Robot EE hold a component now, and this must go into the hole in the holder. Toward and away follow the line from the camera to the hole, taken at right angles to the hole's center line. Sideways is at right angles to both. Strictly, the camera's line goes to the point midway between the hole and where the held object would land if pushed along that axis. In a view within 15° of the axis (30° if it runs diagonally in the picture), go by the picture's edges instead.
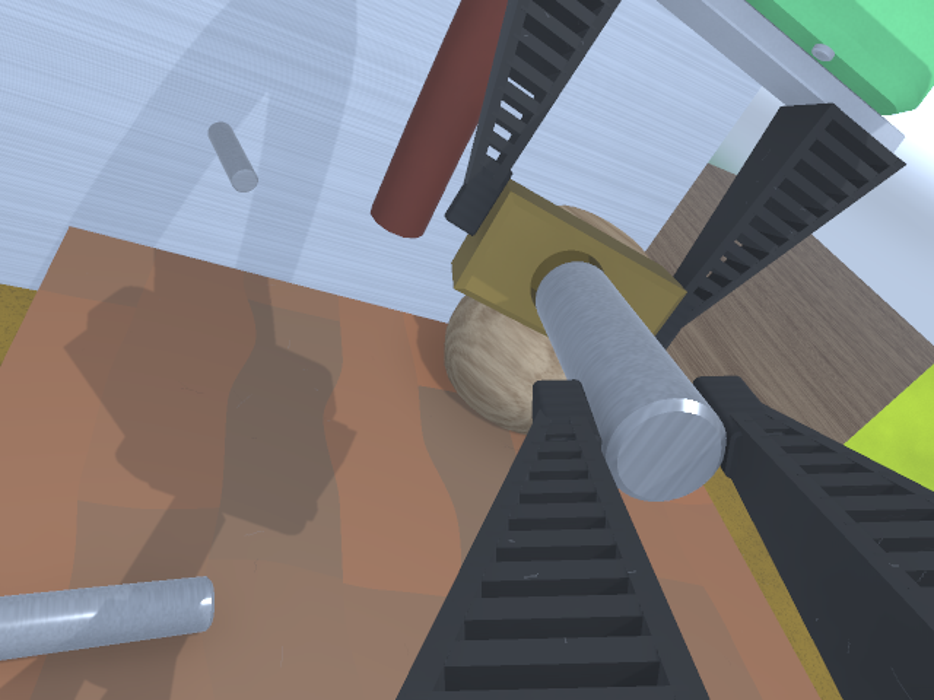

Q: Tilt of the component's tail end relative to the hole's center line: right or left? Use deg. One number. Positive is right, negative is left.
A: 1

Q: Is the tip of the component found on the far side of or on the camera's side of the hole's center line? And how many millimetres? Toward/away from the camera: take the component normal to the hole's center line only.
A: 0.0 mm

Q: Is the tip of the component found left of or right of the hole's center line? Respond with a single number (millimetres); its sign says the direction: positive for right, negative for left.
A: -0.1
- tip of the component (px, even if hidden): (572, 296)
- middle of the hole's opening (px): (568, 287)
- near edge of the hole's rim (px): (551, 255)
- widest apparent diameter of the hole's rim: 77 px
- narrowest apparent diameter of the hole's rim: 70 px
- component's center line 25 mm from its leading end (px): (597, 338)
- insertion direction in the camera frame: [-0.05, -0.43, 0.90]
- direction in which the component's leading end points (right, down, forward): [-0.07, -0.42, 0.90]
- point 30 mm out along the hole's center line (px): (594, 336)
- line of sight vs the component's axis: 24°
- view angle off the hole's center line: 23°
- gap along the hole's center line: 6.6 mm
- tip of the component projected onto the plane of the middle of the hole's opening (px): (567, 287)
